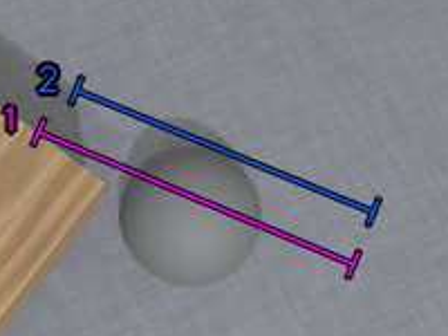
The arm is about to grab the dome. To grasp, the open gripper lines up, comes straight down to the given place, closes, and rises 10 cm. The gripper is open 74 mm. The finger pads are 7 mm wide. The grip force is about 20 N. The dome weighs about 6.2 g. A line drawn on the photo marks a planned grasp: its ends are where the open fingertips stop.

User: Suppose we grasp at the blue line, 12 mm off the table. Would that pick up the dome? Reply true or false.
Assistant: false
